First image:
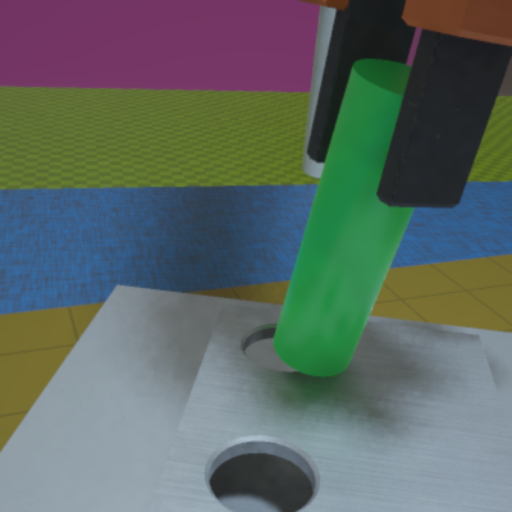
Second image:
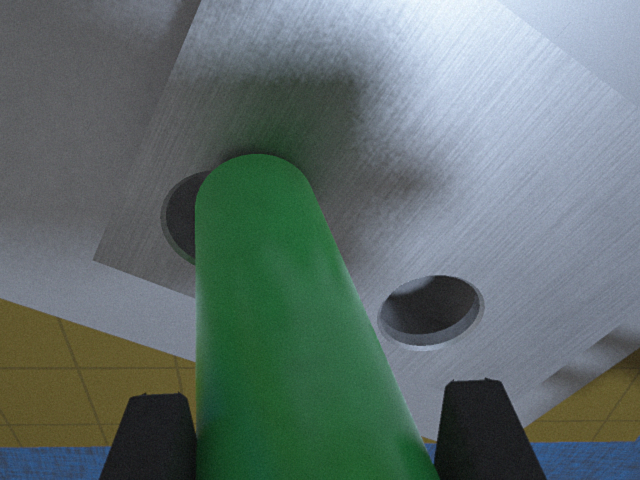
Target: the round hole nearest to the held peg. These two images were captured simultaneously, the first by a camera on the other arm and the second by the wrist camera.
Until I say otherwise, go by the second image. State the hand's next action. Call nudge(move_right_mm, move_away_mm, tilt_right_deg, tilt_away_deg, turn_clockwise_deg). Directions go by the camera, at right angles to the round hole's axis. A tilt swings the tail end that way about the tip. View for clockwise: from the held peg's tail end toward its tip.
nudge(-5.7, 7.0, -9, 6, 0)
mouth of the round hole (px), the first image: [284, 346]
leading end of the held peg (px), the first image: [312, 348]
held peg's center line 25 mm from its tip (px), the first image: [336, 280]
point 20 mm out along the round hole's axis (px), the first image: [290, 288]
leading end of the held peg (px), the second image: [256, 209]
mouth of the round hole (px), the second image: [225, 225]
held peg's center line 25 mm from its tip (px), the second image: [272, 284]
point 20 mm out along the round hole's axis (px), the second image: [212, 290]
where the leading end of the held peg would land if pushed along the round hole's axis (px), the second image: [256, 203]
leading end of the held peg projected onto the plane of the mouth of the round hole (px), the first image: [311, 355]
